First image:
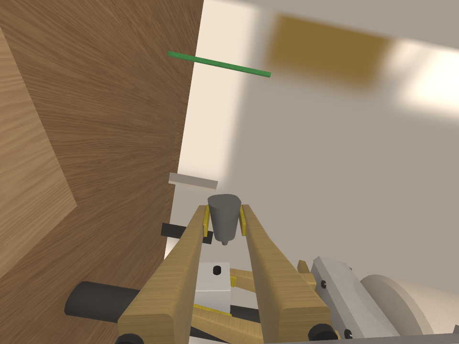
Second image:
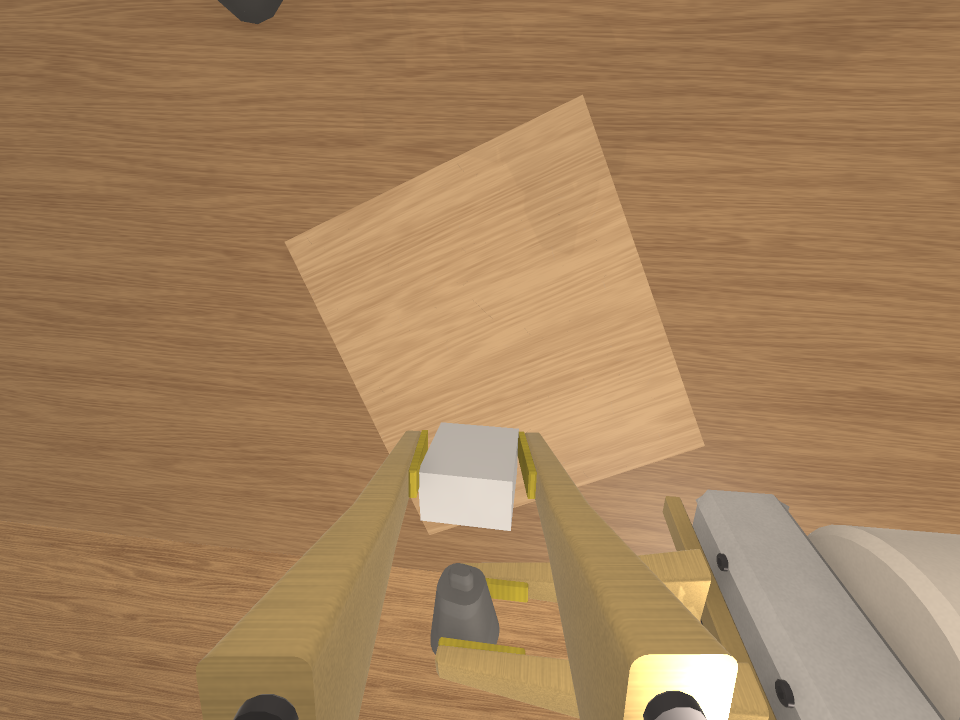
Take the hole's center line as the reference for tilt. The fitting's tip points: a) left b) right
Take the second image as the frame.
a
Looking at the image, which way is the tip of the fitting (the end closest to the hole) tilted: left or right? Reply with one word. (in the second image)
left
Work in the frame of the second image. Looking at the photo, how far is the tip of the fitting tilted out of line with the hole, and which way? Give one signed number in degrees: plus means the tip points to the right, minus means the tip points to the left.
-2.2°
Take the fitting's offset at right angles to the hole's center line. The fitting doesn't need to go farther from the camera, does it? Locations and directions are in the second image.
Yes, it does.
